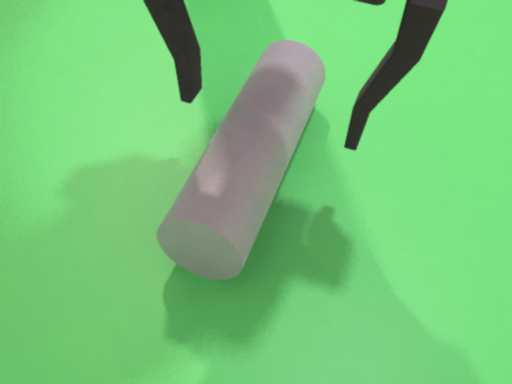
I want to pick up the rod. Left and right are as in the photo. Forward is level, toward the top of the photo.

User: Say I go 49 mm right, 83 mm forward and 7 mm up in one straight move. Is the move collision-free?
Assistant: Yes
